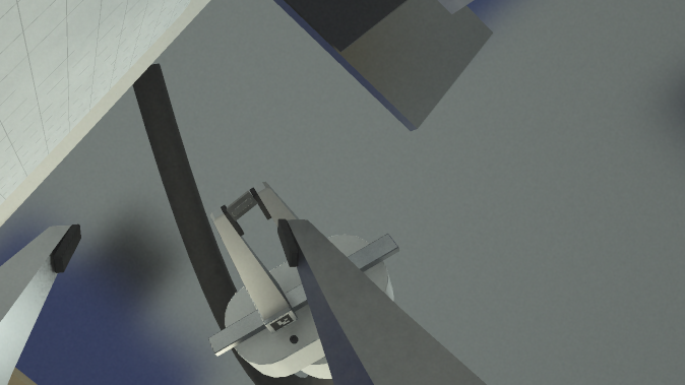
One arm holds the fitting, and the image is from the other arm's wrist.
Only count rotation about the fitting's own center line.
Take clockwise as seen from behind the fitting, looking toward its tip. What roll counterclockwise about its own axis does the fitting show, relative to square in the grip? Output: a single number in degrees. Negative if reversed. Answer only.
-7
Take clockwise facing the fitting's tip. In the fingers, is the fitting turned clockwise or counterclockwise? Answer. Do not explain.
counterclockwise
